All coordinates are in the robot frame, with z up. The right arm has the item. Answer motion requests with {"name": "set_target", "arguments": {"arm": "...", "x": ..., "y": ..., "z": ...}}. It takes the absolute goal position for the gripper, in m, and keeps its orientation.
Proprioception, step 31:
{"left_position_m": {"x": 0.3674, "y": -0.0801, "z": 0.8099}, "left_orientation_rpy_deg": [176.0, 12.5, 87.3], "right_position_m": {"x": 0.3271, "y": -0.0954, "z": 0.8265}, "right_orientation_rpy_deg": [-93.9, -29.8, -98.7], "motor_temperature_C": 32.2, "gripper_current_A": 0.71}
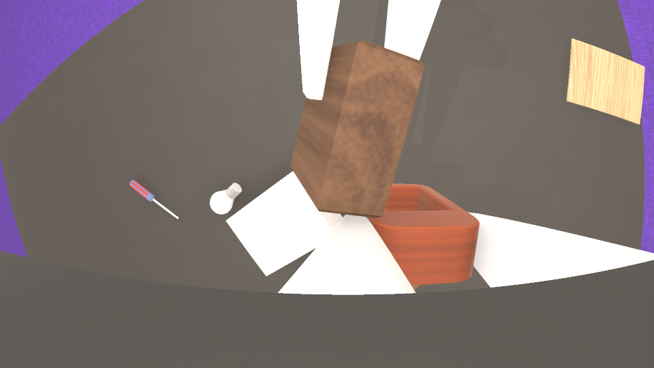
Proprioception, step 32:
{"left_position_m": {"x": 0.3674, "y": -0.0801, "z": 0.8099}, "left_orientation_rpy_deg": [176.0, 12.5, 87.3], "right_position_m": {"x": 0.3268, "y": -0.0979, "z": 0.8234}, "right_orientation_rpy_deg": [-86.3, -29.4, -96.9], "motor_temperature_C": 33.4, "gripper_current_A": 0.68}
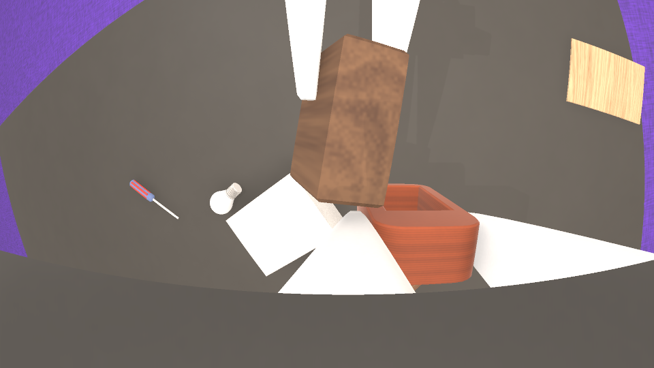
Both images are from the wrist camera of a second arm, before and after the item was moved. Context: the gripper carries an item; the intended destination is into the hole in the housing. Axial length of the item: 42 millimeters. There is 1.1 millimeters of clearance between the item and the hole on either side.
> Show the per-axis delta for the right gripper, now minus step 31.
{"x": -0.0003, "y": -0.0025, "z": -0.0031}
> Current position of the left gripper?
{"x": 0.3674, "y": -0.0801, "z": 0.8099}
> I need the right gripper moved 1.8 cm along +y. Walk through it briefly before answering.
Now at {"x": 0.3268, "y": -0.0979, "z": 0.8234}
Move by {"x": 0.0000, "y": 0.0180, "z": 0.0000}
x: 0.3268 + 0.0000 = 0.3268
y: -0.0979 + 0.0180 = -0.0799
z: 0.8234 + 0.0000 = 0.8234
So: {"name": "set_target", "arguments": {"arm": "right", "x": 0.3268, "y": -0.0799, "z": 0.8234}}
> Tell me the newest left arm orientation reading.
[176.0, 12.5, 87.3]
